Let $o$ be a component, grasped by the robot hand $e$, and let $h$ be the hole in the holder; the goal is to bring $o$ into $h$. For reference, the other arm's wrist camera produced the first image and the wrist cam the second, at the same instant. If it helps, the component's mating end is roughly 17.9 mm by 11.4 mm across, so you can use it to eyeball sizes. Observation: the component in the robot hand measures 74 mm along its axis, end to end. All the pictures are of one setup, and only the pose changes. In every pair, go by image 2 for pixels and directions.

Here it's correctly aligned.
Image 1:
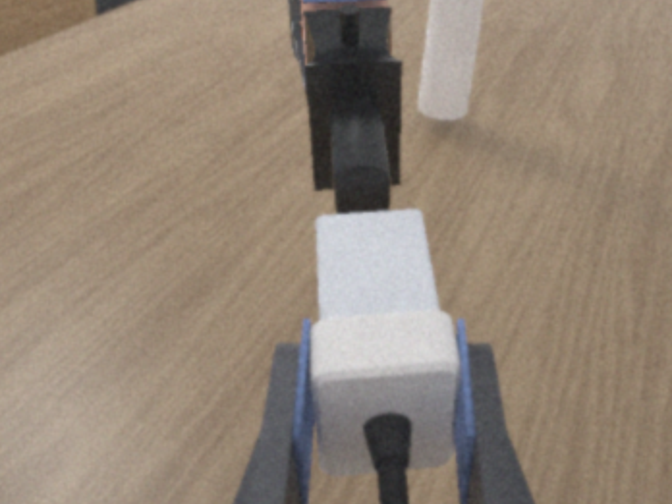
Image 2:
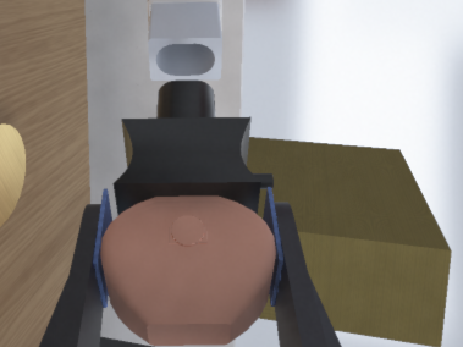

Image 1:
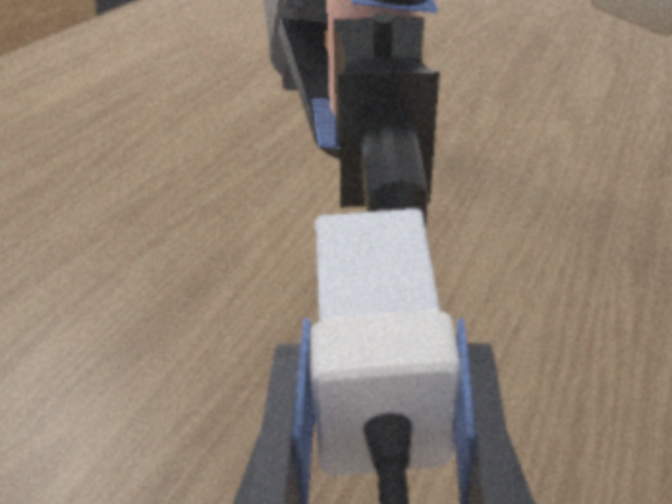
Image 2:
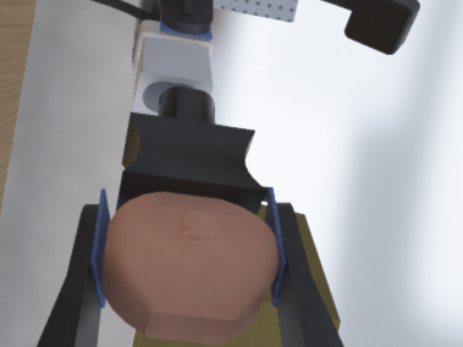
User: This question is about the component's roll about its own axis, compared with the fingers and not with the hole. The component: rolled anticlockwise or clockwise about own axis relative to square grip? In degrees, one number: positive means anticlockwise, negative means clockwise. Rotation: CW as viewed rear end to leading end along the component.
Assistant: -12
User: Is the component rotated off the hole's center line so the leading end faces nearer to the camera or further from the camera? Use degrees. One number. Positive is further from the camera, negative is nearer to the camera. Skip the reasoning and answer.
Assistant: 0
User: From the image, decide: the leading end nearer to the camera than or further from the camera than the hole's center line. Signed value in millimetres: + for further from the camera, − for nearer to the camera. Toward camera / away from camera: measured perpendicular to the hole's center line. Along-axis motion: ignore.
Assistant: -5.1
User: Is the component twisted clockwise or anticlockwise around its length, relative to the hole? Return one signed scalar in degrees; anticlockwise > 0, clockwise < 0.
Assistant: 1
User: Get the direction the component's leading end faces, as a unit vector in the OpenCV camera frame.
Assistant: [0.00, -0.55, 0.84]

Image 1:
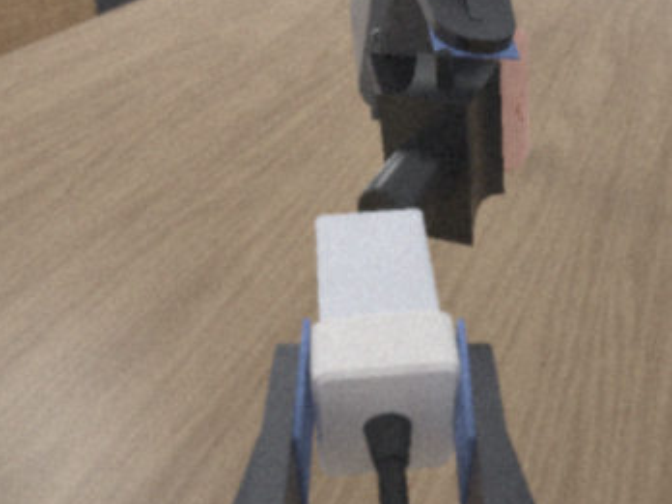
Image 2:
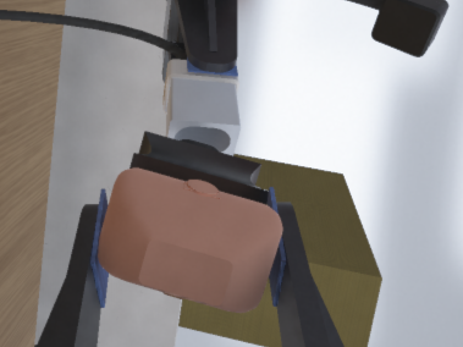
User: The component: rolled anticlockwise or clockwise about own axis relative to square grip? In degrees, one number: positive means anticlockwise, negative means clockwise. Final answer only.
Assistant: -16
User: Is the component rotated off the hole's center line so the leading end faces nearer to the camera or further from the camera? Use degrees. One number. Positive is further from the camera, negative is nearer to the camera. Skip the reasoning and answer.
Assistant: 32
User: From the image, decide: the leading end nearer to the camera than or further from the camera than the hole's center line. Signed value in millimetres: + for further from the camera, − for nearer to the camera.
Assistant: -4.1
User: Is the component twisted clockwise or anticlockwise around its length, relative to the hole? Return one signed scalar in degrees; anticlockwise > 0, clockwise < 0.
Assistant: -7
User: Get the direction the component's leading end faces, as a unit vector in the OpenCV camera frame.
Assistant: [0.06, -0.10, 0.99]
